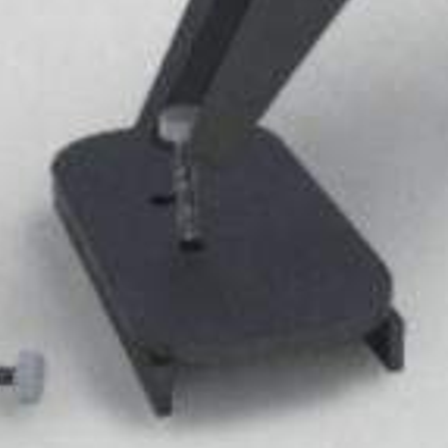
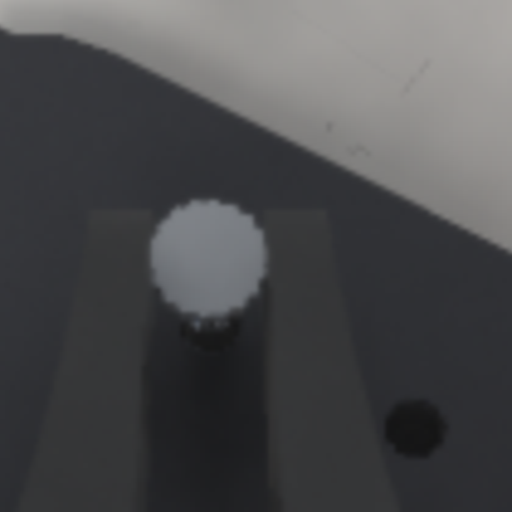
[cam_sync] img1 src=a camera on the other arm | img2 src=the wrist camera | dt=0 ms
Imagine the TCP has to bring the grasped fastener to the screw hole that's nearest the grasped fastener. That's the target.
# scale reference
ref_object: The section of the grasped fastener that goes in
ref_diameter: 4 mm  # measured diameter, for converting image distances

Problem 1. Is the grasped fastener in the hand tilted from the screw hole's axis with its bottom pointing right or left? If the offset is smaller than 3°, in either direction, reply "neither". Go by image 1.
neither
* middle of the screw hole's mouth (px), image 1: (191, 245)
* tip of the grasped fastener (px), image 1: (188, 234)
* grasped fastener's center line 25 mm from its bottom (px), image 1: (184, 118)
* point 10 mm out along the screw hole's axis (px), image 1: (189, 200)
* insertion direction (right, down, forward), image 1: [0.02, 0.85, 0.53]
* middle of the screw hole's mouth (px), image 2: (210, 322)
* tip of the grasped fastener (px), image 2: (210, 311)
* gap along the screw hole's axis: 2.8 mm
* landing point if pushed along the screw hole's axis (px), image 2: (210, 316)
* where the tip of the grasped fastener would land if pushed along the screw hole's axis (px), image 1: (189, 246)
